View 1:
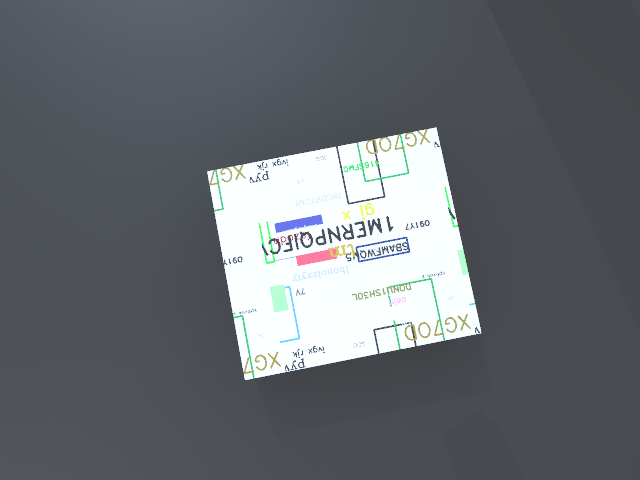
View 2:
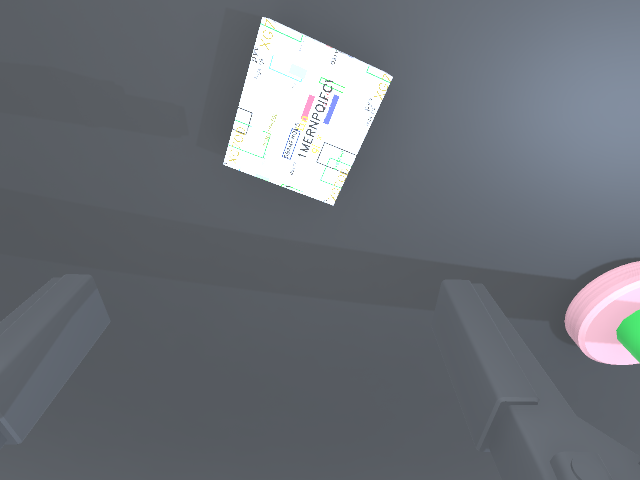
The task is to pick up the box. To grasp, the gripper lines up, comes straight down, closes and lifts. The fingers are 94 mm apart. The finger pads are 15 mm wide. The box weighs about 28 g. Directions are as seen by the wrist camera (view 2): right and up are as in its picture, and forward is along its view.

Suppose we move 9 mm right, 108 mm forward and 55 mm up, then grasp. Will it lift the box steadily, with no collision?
No

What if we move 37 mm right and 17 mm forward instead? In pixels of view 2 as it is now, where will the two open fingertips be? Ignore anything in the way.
[245, 290] and [529, 294]

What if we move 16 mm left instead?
[45, 298] and [378, 303]

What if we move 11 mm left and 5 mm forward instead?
[74, 296] and [392, 300]

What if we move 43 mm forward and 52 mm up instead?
[169, 152] and [400, 155]

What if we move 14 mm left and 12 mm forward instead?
[84, 292] and [379, 296]

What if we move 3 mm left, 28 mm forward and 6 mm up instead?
[142, 268] and [400, 272]

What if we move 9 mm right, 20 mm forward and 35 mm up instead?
[165, 187] and [442, 191]

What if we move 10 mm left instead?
[69, 298] and [401, 303]
